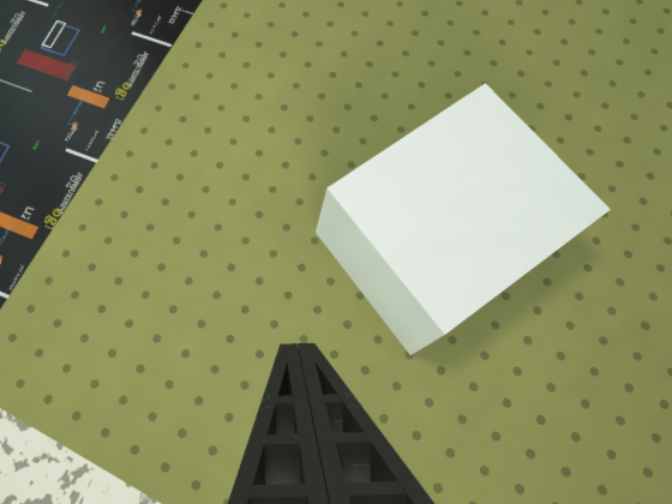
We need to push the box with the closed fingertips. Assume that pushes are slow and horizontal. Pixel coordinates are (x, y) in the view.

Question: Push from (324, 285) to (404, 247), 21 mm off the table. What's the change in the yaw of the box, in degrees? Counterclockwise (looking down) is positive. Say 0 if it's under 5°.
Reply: 0
